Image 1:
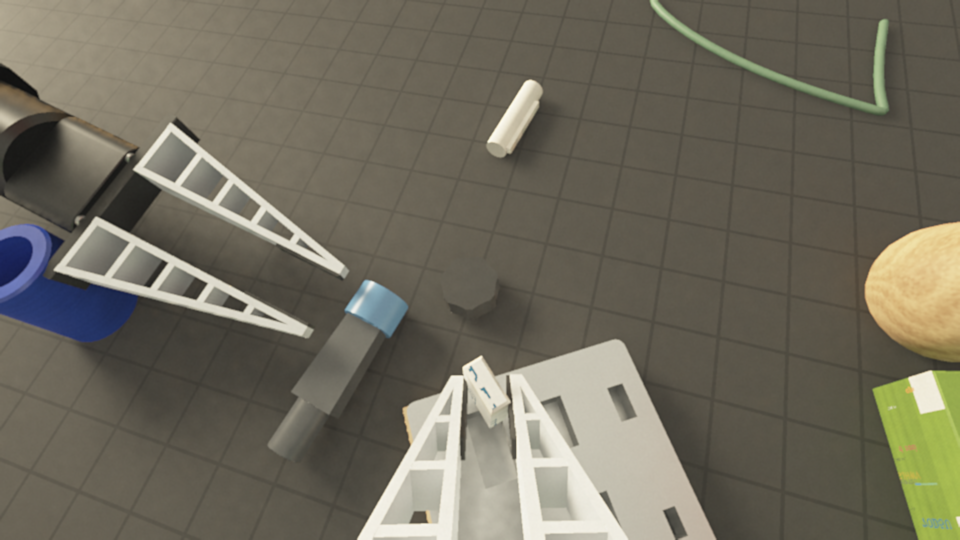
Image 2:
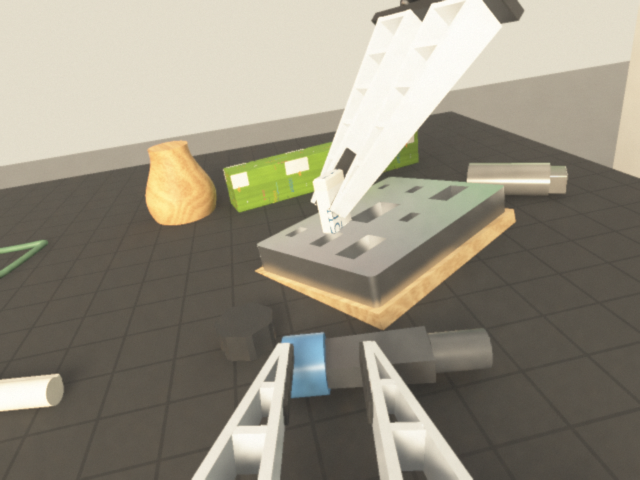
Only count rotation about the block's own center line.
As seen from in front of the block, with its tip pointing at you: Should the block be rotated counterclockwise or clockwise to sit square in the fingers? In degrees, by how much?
counterclockwise, 30 deg
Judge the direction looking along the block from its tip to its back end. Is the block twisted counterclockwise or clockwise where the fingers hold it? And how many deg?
clockwise, 30 deg
